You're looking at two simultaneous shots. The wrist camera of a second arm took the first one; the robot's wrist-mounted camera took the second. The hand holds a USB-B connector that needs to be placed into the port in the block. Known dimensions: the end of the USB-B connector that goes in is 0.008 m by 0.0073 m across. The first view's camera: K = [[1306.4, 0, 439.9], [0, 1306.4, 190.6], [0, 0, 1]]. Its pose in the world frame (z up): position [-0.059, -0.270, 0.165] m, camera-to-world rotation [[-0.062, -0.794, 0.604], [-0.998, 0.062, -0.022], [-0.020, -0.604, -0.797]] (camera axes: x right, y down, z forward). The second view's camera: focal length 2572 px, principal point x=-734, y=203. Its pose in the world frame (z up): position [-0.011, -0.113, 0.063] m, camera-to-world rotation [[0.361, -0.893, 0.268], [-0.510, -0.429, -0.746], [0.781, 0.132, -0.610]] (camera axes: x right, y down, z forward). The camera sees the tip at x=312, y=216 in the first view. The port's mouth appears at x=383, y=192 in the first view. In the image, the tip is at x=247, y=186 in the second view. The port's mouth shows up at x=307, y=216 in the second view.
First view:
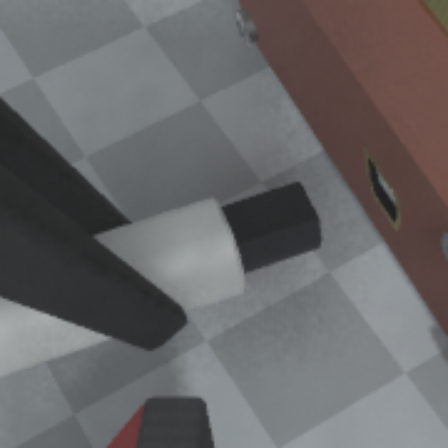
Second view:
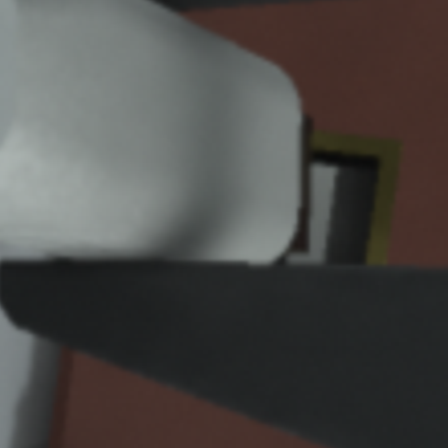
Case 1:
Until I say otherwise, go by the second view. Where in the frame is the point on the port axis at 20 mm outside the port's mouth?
x=201, y=217
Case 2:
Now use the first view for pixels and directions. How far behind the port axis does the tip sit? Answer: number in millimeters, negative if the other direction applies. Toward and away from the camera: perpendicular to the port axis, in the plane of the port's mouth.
1.5
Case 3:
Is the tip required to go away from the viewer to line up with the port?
No
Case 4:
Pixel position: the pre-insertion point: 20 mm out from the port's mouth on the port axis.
x=255, y=250
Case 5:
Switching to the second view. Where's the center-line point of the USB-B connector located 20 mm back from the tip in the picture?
x=147, y=150
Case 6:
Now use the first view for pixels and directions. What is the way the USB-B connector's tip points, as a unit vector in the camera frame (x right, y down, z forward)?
[0.91, -0.31, 0.26]
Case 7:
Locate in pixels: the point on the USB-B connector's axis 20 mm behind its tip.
x=175, y=262
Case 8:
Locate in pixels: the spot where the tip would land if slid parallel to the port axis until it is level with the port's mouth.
x=377, y=187
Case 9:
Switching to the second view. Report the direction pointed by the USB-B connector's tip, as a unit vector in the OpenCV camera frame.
[0.57, 0.09, 0.81]
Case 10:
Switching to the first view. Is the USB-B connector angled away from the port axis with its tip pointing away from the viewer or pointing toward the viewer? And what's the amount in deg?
1° toward
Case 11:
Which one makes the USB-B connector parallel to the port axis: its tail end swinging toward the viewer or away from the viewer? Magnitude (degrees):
1° toward
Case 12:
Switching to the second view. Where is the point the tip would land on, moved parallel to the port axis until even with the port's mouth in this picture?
x=300, y=187
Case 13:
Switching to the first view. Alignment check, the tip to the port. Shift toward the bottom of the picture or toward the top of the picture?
Down
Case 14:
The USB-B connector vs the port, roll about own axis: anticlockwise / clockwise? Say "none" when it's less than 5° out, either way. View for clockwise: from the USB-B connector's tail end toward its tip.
Anticlockwise
